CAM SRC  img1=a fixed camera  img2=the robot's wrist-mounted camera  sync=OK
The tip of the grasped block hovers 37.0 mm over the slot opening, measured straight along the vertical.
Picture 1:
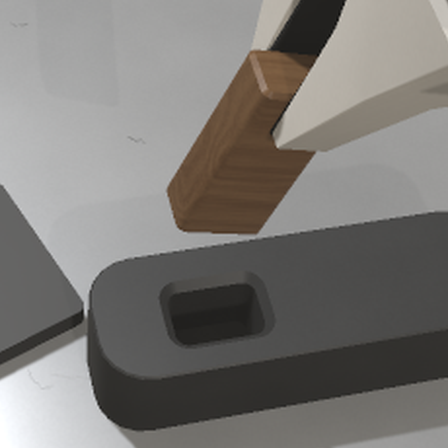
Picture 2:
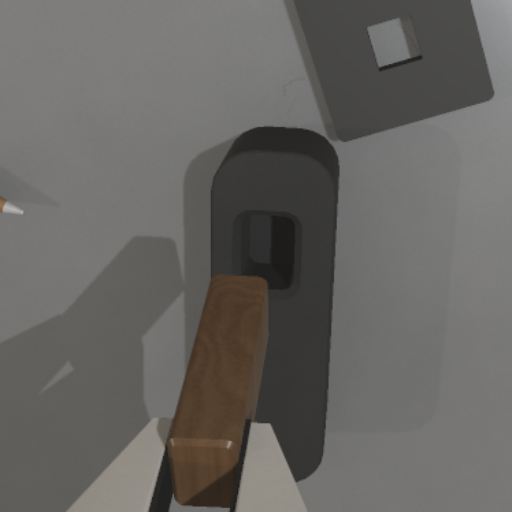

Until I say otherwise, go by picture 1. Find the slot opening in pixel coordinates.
(217, 308)

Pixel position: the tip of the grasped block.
(211, 212)

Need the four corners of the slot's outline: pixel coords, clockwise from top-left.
(165, 290), (253, 276), (269, 327), (179, 342)

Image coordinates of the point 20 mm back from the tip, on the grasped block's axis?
(256, 144)

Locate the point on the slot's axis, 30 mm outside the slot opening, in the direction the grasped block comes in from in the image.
(232, 225)

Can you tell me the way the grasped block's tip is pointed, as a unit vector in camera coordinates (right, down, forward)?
[-0.37, 0.62, 0.70]

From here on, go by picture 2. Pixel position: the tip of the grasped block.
(240, 305)

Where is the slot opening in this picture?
(266, 255)

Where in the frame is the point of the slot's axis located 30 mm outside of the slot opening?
(250, 313)

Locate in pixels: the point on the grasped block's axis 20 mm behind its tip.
(223, 386)

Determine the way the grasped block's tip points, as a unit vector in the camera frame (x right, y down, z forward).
[0.01, -0.58, 0.81]

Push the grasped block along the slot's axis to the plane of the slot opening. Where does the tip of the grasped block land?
(263, 236)

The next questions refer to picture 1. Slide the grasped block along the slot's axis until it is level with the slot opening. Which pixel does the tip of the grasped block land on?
(194, 316)

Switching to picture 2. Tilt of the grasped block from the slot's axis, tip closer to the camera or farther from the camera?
closer

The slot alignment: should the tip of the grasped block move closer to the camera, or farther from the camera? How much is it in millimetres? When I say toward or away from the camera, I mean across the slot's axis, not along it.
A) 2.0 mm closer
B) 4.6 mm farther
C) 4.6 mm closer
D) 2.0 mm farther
B

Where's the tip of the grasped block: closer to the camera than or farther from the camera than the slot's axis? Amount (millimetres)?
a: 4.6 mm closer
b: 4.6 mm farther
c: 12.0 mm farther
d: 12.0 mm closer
a

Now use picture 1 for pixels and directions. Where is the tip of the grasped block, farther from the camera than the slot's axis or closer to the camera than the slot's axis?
closer

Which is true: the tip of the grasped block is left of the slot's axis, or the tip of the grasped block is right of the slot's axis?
left

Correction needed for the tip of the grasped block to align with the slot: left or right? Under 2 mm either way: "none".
right
